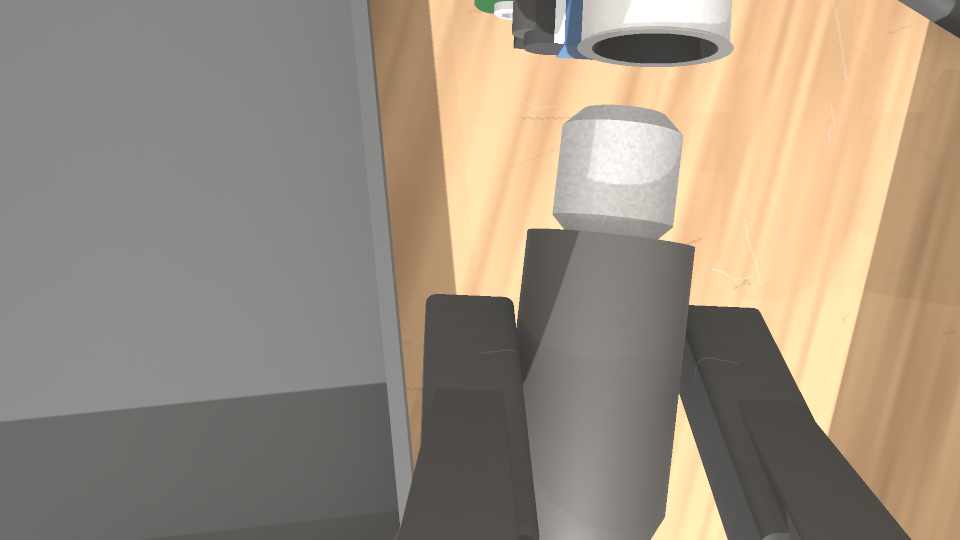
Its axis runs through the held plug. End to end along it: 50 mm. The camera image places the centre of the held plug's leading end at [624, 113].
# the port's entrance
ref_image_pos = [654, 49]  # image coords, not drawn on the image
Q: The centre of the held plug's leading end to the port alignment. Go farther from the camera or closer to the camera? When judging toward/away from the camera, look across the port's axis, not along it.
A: farther
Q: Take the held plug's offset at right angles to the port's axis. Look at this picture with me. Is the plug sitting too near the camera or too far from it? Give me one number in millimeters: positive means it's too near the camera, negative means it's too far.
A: +1.8 mm
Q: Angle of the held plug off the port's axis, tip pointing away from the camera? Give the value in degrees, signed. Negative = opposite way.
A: +1
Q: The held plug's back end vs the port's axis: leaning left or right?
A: left
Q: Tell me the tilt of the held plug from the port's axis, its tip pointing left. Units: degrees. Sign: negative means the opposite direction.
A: -4
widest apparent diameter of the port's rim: 126 px
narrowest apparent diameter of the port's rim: 31 px
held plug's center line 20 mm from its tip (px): [604, 292]
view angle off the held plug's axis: 79°
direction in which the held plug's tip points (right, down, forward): [0.11, -0.99, 0.01]
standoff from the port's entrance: 7.7 mm
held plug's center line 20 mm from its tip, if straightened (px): [616, 293]
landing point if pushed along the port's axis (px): [627, 44]
